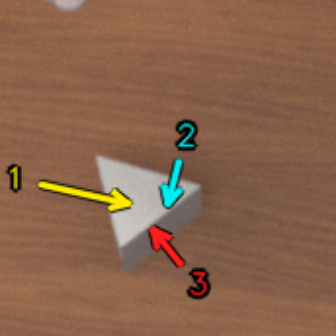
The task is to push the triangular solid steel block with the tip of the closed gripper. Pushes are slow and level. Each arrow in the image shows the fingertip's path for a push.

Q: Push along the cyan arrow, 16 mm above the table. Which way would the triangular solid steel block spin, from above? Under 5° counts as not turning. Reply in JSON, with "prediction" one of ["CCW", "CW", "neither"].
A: {"prediction": "CW"}
